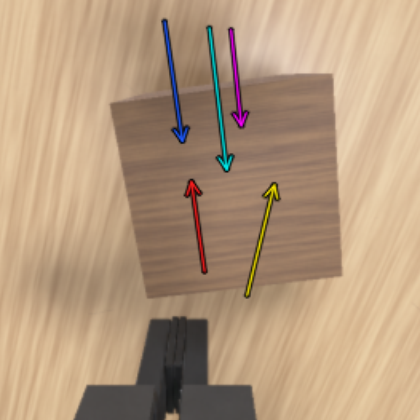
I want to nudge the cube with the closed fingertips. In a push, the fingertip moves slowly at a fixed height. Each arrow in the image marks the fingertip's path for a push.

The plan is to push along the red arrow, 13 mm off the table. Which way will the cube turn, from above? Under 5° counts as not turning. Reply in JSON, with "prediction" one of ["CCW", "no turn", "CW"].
{"prediction": "CW"}

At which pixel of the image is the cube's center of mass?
[227, 169]

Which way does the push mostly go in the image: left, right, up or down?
up
